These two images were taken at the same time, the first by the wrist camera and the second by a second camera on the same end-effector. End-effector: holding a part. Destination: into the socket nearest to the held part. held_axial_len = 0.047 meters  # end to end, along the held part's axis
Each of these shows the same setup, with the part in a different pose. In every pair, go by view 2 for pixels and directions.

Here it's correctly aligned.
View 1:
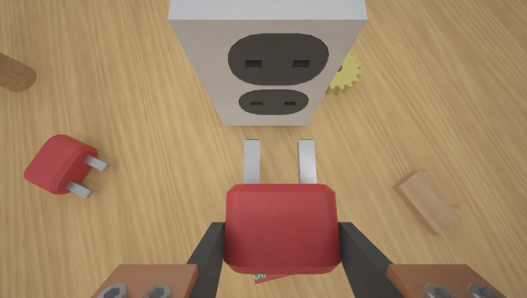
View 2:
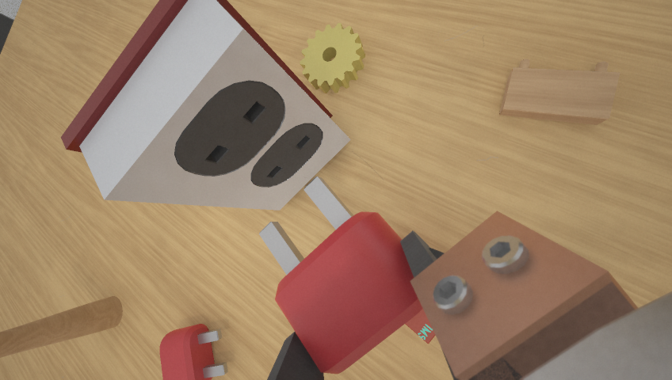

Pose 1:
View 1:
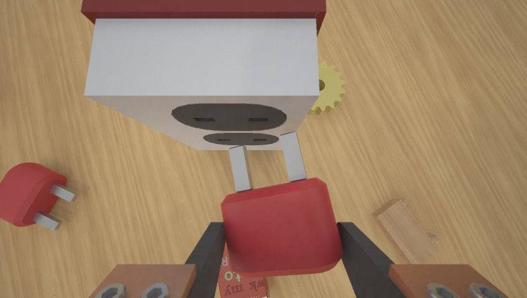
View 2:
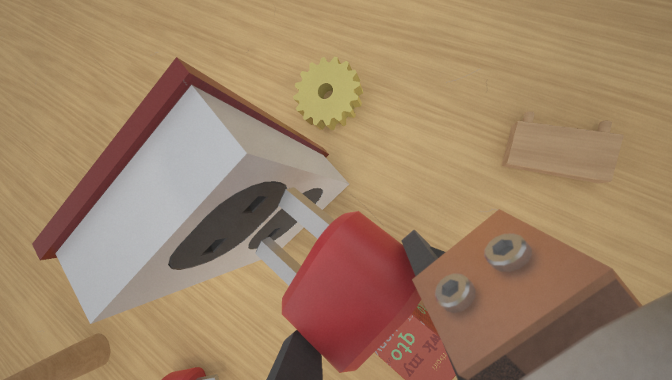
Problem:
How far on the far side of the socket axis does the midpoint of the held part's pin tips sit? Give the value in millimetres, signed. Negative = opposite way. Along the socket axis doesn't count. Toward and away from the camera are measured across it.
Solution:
-6.2
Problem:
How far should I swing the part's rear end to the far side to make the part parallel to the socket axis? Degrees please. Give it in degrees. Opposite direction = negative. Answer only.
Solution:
+6
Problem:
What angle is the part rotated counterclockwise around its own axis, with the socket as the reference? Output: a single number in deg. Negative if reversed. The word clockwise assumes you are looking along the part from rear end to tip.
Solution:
+18
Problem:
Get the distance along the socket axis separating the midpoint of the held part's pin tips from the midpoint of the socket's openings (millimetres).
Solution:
8.5

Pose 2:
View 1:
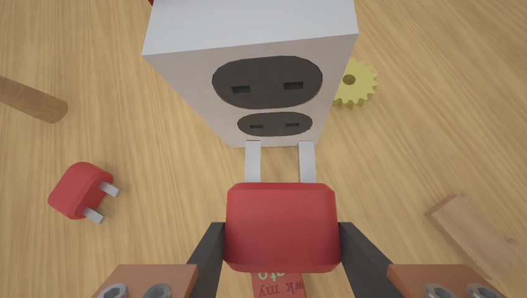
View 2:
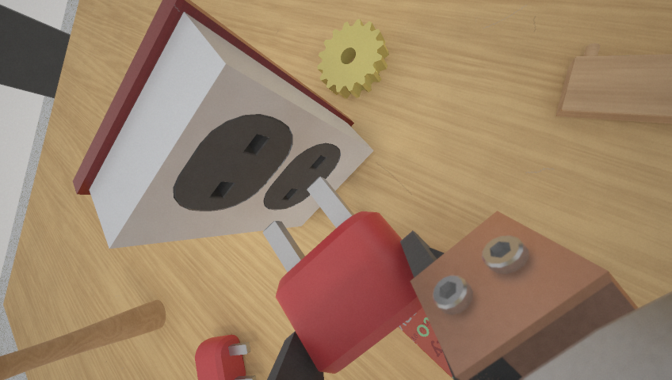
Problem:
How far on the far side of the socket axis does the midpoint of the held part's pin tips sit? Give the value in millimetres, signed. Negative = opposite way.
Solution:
+4.7
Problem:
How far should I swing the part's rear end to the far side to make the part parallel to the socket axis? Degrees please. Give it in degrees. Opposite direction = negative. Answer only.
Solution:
0
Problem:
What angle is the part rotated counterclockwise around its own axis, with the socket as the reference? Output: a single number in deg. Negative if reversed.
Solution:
-8
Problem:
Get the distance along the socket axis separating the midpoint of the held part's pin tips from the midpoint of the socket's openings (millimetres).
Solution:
20.9

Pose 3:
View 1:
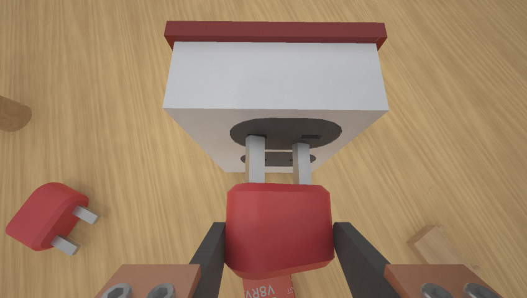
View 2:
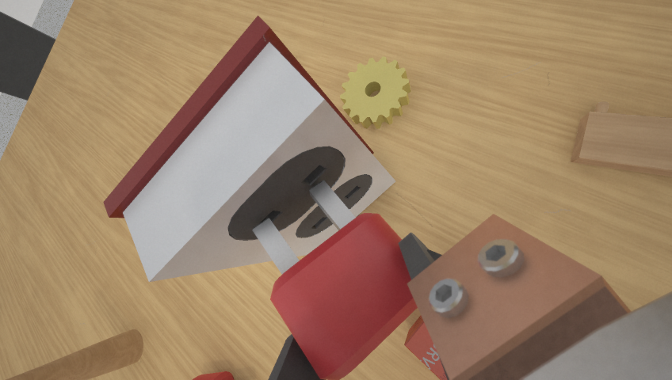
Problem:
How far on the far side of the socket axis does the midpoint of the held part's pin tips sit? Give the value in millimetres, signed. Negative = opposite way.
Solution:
+0.9
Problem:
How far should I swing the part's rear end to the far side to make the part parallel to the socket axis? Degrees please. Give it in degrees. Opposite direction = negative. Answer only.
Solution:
-3
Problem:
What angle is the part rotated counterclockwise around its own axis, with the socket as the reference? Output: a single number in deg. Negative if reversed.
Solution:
-27
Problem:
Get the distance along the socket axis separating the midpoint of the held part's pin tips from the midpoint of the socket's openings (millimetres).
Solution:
1.3
